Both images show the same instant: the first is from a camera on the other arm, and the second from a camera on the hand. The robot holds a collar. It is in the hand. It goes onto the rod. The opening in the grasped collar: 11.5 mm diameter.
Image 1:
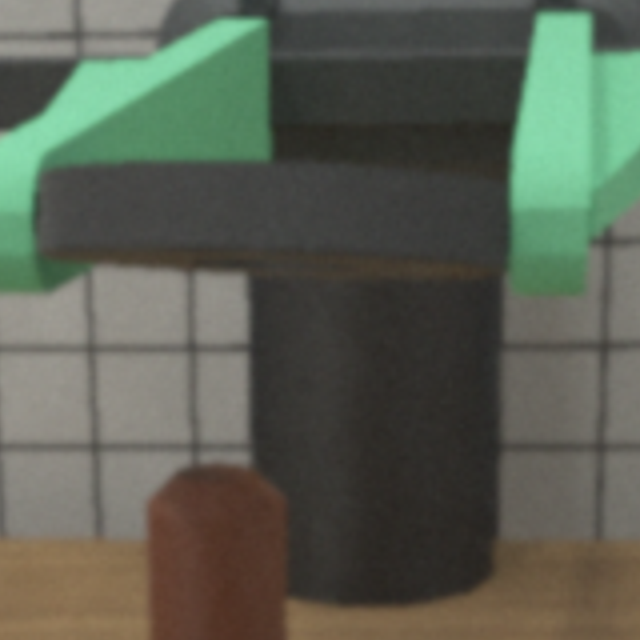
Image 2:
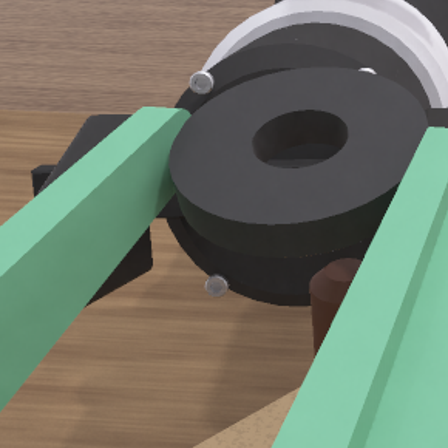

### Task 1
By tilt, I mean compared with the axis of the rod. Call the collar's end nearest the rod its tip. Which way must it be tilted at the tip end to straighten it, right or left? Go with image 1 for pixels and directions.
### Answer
right
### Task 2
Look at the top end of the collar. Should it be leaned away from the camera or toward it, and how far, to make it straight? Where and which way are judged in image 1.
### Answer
Toward the camera, 12 degrees
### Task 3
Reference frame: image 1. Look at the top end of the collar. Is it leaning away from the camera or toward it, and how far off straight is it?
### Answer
Away from the camera, 12 degrees
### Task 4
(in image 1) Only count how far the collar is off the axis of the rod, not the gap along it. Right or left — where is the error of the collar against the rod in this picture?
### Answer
Right
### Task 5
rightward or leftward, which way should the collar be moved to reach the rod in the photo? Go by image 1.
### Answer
leftward
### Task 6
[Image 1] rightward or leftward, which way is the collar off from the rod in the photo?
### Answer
rightward
